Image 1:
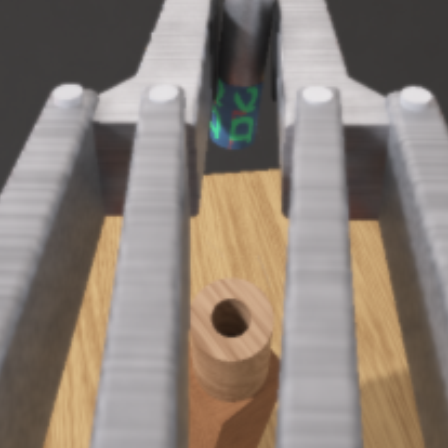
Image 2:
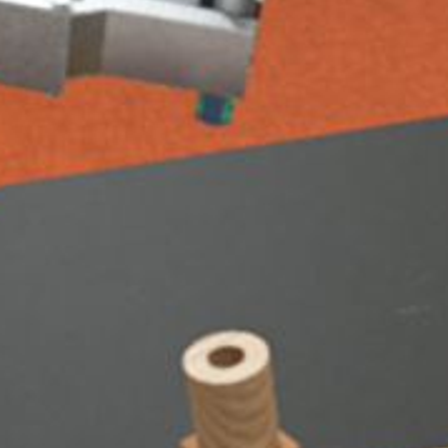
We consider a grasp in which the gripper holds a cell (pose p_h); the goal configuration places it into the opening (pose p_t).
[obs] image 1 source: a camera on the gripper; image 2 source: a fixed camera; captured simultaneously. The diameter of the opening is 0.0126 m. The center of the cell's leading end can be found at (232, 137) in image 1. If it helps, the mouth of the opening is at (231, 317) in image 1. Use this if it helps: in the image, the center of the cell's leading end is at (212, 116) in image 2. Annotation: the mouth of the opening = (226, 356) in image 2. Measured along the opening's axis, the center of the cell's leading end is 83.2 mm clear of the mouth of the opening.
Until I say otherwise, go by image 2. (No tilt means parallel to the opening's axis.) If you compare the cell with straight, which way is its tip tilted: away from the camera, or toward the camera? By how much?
Away from the camera, 8 degrees
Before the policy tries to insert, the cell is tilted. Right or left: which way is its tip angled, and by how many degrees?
Left, 16 degrees
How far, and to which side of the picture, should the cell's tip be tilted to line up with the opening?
16° to the right
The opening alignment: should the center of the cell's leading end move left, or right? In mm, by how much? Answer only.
left, 6 mm
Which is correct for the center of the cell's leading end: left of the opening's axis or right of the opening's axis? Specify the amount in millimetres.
right, 6 mm
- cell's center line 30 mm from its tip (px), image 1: (247, 21)
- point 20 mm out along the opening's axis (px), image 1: (231, 288)
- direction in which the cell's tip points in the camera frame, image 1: [-0.10, 0.88, 0.47]
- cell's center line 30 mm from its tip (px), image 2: (231, 24)
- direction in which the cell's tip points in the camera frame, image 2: [-0.21, 0.76, 0.61]
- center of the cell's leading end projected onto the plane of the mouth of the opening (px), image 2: (245, 355)
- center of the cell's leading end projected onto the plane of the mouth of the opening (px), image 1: (231, 298)
